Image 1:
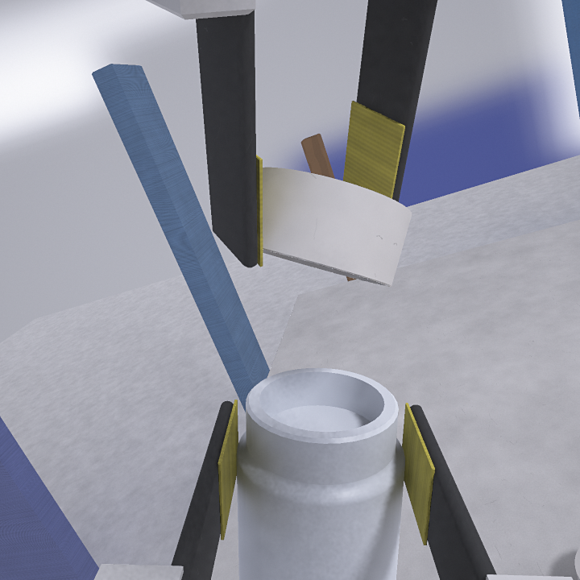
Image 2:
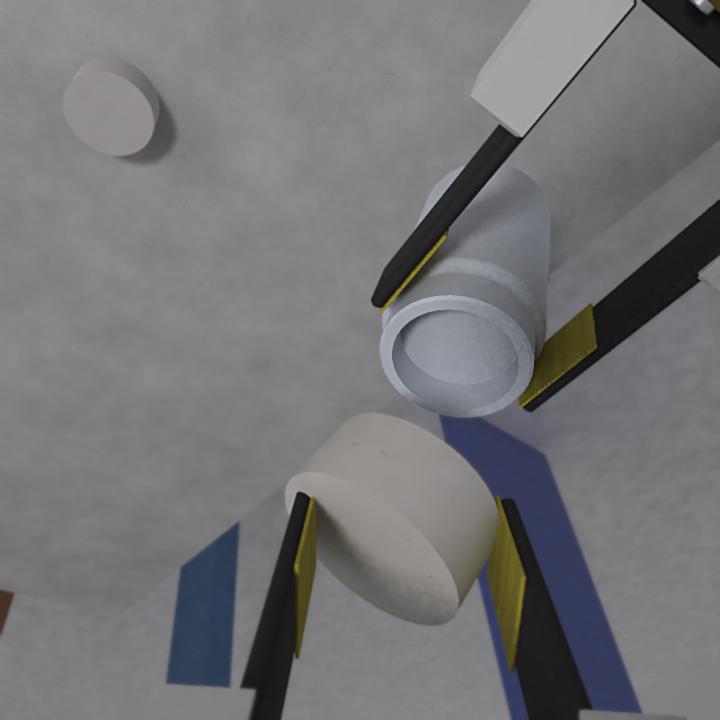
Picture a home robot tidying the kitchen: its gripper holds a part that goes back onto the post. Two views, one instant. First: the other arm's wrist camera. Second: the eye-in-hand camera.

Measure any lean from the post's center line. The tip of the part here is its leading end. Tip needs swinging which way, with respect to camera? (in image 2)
Away from the camera.
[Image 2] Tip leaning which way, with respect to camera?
Toward the camera.
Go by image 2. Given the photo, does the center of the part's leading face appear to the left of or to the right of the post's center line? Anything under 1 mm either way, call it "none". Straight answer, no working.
Left
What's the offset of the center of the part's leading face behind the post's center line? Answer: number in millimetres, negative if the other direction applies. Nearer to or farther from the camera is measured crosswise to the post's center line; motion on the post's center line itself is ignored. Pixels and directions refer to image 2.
12.7
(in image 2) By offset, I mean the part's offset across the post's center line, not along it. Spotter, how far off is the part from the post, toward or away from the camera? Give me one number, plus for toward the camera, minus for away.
-12.7 mm
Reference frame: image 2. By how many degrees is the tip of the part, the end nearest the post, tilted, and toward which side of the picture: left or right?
19° to the right
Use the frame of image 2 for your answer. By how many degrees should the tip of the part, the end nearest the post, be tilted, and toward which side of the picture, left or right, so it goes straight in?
19° to the left
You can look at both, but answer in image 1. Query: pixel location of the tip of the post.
(321, 398)
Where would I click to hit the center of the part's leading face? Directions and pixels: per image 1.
(311, 265)
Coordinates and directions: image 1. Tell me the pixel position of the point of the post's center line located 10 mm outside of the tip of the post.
(322, 364)
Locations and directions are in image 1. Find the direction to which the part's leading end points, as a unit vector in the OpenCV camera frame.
[-0.27, 0.96, 0.03]
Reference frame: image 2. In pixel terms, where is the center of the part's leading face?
(412, 487)
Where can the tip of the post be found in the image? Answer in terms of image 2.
(453, 362)
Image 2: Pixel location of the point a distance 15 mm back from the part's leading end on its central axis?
(378, 533)
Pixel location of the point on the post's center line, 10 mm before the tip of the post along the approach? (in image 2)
(448, 386)
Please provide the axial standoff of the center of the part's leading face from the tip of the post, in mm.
34.9 mm
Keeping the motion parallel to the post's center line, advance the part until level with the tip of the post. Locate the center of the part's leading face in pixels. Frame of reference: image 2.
(435, 393)
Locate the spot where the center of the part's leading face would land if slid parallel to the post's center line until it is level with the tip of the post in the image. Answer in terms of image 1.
(309, 378)
